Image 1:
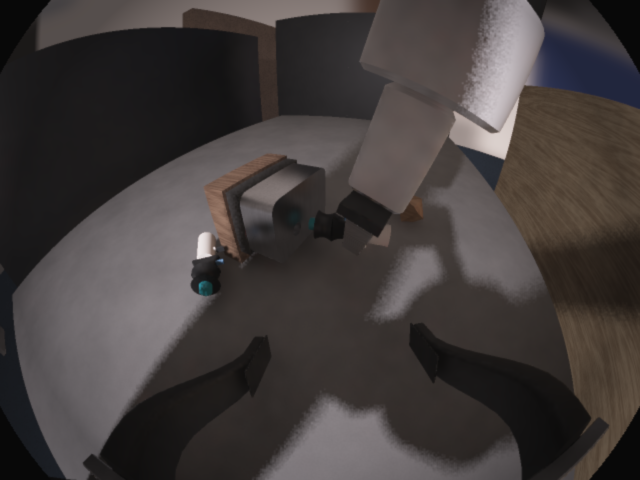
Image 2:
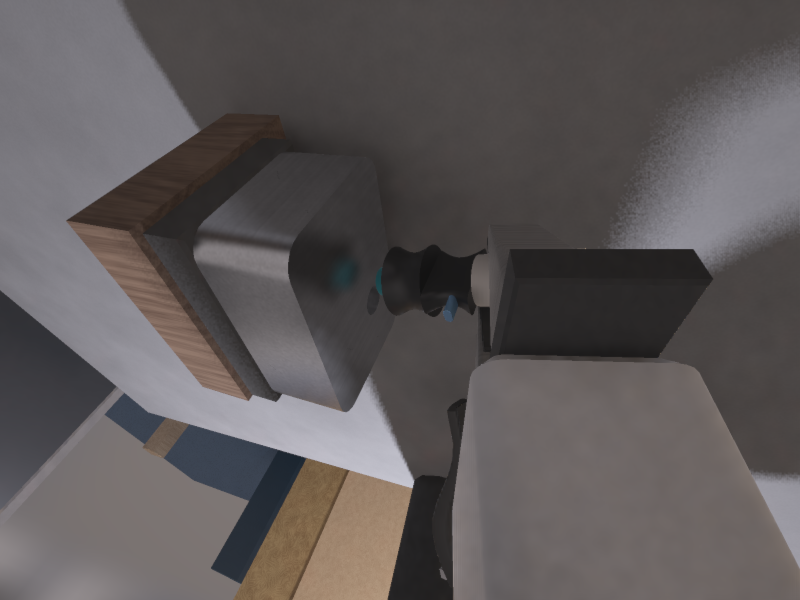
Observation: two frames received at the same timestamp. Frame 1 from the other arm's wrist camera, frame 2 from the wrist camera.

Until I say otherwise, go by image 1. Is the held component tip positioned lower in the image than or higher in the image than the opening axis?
higher

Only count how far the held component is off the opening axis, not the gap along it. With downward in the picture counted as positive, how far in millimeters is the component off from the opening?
-6.6 mm

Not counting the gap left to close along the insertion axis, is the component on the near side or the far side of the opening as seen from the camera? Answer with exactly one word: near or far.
far

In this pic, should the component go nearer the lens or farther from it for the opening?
Nearer

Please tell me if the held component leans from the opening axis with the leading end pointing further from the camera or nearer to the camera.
nearer

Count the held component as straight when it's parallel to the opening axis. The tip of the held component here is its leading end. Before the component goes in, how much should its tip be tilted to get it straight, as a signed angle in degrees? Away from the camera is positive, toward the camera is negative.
+10°

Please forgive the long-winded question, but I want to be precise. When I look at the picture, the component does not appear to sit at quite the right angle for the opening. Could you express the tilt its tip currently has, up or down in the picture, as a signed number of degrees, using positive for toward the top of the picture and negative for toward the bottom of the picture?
-8°

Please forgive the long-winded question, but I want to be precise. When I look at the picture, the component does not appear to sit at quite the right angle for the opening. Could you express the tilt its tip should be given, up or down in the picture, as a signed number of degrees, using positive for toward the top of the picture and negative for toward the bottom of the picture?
+8°

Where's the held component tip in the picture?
[310, 223]

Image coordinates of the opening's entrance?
[297, 229]

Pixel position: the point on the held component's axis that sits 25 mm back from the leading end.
[344, 228]

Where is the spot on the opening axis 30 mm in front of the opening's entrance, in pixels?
[336, 241]

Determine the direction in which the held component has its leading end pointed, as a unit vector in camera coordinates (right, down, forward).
[-0.97, -0.16, 0.19]

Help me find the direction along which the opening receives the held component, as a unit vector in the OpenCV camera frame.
[-0.89, -0.29, 0.36]

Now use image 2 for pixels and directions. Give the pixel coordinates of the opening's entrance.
[373, 299]

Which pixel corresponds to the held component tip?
[382, 281]

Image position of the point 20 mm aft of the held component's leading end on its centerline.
[444, 280]

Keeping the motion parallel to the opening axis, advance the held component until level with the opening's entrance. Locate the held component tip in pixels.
[368, 278]

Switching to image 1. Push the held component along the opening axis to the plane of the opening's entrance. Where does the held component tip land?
[304, 221]

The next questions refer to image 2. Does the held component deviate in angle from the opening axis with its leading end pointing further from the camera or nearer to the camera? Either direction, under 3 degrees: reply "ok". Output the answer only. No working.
further

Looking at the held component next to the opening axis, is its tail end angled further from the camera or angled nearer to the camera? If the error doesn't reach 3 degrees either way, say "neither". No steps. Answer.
nearer
